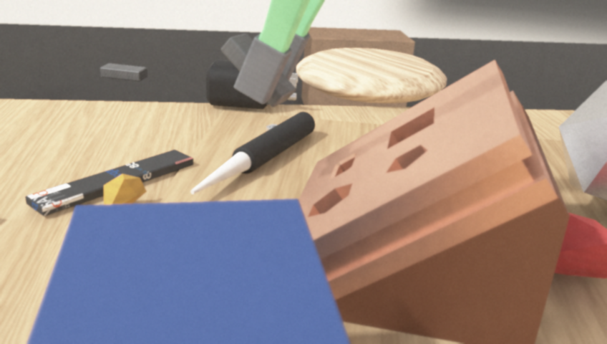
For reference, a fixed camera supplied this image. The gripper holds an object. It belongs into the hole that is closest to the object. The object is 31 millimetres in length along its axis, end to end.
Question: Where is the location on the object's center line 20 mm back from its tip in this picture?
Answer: (252, 62)
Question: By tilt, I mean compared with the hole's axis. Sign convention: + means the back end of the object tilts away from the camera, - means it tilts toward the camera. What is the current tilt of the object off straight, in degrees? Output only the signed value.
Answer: +13
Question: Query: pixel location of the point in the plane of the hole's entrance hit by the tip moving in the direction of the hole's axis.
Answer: (334, 170)
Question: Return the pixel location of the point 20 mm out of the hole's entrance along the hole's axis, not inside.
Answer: (316, 126)
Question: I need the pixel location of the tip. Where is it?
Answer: (285, 98)
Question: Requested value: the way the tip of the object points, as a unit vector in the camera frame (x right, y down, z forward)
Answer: [0.67, 0.74, -0.01]
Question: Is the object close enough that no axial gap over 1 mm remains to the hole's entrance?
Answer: No
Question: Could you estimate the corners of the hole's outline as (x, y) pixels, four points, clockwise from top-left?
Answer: (337, 163), (354, 154), (349, 168), (331, 177)
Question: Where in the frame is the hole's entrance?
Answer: (343, 165)
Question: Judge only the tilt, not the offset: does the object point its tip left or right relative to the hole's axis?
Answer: Right
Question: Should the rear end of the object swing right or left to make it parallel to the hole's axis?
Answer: Right
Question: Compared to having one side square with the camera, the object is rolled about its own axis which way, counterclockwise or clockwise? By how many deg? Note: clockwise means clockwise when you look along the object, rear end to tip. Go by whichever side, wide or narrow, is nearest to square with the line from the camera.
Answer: Clockwise, 26°
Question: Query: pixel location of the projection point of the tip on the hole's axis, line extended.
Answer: (293, 93)
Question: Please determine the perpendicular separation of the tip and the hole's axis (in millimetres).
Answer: 4 mm
